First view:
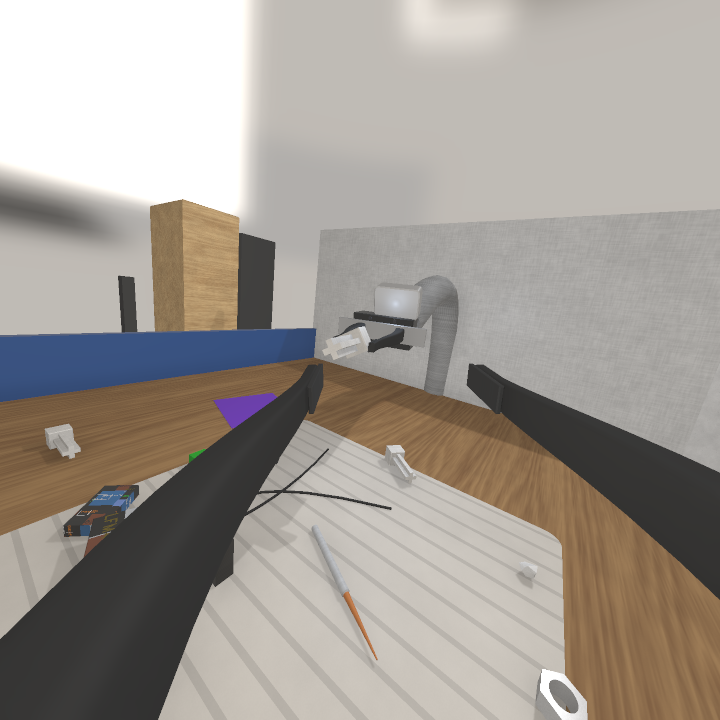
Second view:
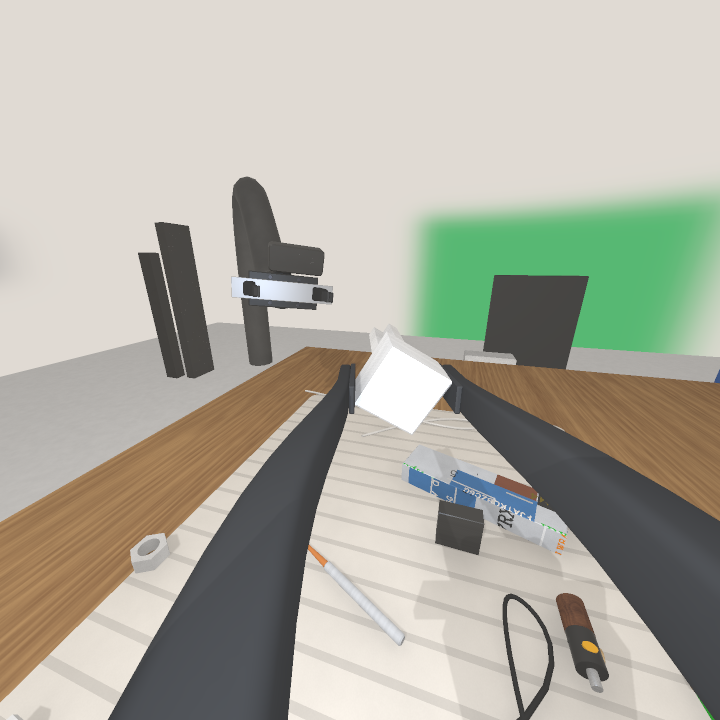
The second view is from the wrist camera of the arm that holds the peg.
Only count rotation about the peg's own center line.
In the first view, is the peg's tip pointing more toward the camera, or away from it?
Toward
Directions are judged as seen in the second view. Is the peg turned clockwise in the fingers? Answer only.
Yes
